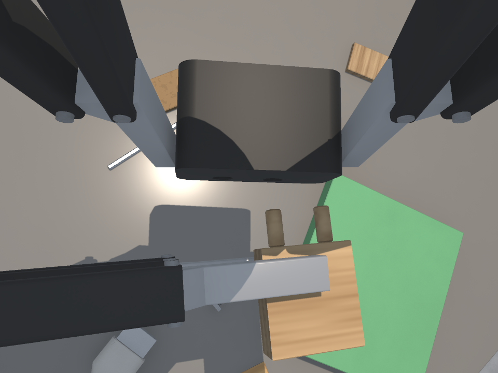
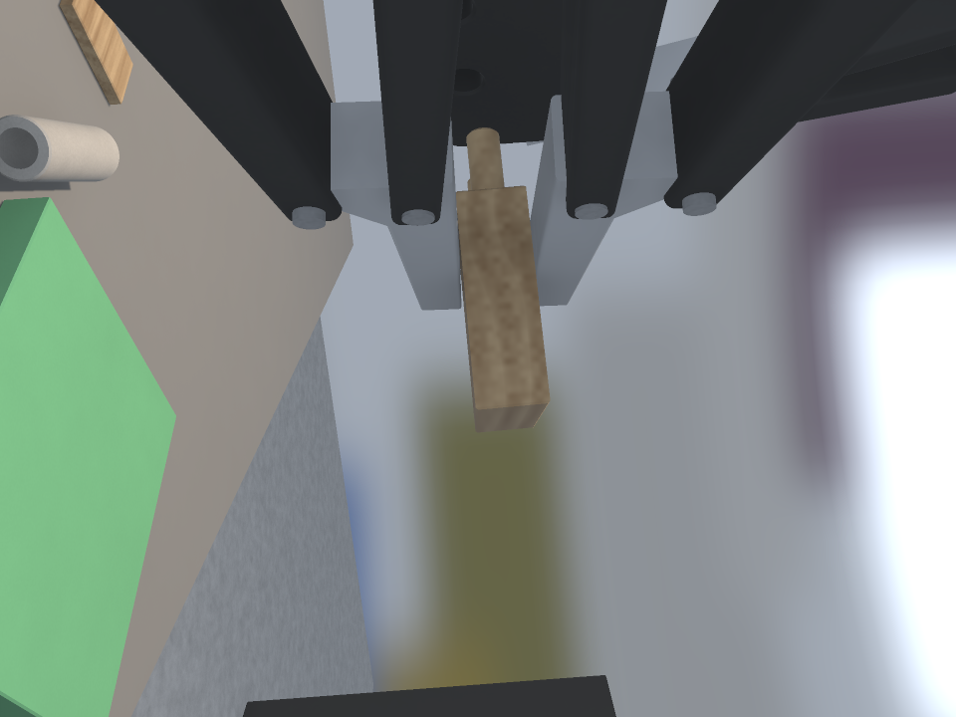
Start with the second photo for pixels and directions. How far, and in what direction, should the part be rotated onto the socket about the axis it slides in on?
5 degrees counterclockwise

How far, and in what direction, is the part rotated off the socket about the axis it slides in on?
5 degrees clockwise

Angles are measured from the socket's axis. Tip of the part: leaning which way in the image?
Left

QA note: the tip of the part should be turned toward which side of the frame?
Right

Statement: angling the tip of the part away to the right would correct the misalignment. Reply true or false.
true

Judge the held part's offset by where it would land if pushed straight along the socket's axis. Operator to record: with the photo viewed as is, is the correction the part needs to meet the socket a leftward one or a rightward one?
Leftward

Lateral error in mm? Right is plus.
4.1 mm

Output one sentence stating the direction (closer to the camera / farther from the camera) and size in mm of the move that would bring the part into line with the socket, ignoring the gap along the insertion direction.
Move it 20.3 mm closer to the camera.

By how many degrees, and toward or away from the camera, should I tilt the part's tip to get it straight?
6 degrees, away from the camera.
